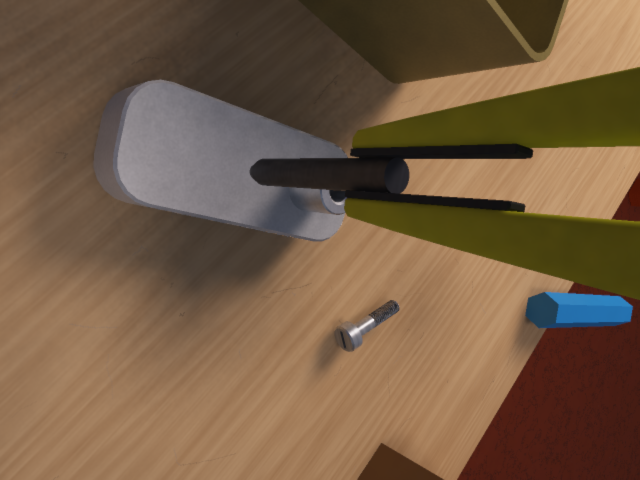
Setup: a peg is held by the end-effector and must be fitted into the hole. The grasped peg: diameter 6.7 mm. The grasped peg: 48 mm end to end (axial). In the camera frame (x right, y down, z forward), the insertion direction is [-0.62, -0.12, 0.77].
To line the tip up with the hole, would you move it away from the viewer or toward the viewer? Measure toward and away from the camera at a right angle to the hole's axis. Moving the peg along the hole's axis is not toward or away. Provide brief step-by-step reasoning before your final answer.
Tip at x=255, y=171, hole at x=340, y=190
Gap along the axis ≈ 3.6 mm
Pushed straight in, it lands at x=248, y=171
Its miss has a component of 91.8 px toward the viewer
Scale that way ≈ 2.89 px/mm
Offset = 91.8 / 2.89 = 31.8 mm
Answer: away
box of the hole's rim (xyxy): [331, 179, 348, 202]
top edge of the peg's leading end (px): x=256, y=164
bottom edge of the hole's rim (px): x=339, y=202
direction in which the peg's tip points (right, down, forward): [-0.62, -0.12, 0.77]
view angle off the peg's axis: 32°
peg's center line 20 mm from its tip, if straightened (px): x=302, y=173
